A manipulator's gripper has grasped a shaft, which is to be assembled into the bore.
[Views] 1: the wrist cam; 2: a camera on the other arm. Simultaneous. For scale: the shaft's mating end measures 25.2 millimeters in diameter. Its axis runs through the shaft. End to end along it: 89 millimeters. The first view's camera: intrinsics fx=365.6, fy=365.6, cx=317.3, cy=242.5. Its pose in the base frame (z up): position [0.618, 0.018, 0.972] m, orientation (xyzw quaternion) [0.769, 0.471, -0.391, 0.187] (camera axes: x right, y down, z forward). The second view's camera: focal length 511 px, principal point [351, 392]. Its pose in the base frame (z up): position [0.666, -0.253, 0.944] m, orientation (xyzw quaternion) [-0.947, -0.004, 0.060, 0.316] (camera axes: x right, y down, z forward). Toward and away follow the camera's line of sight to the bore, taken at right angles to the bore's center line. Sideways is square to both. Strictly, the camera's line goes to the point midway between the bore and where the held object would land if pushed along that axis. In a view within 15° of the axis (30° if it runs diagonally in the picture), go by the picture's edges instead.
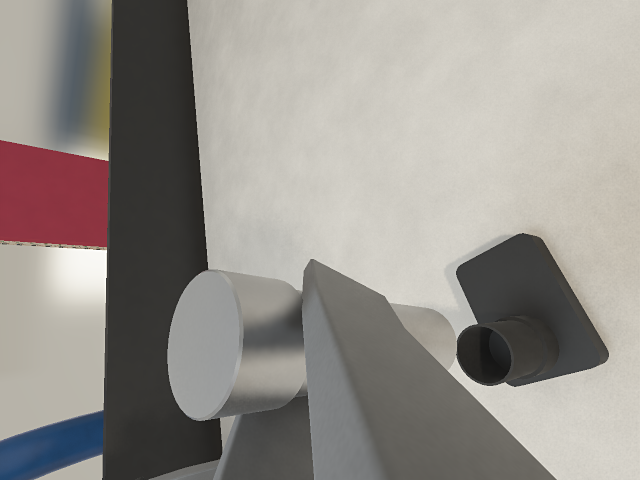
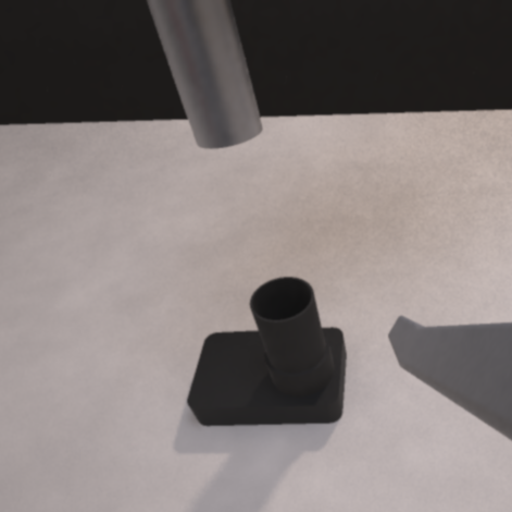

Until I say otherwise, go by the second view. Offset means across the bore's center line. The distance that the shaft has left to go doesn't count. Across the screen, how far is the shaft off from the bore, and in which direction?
1 mm to the left

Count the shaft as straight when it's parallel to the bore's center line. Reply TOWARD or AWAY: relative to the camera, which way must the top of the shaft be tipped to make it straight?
TOWARD

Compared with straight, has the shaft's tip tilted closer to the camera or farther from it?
Closer to the camera.

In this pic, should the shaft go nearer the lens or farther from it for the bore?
Nearer

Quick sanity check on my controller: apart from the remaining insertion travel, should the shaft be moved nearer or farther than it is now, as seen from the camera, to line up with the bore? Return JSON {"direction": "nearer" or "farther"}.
{"direction": "nearer"}
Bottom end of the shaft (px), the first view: [423, 342]
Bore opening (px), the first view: [482, 354]
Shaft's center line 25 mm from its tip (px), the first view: [384, 342]
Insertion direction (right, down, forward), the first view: [0.78, 0.08, 0.62]
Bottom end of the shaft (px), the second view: [229, 135]
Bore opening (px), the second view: [281, 298]
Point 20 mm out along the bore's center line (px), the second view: [271, 263]
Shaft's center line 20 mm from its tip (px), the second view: [211, 74]
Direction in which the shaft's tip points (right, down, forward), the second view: [0.15, 0.70, 0.70]
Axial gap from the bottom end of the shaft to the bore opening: 67 mm
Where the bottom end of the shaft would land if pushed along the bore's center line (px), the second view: [271, 275]
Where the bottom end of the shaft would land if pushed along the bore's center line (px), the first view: [506, 329]
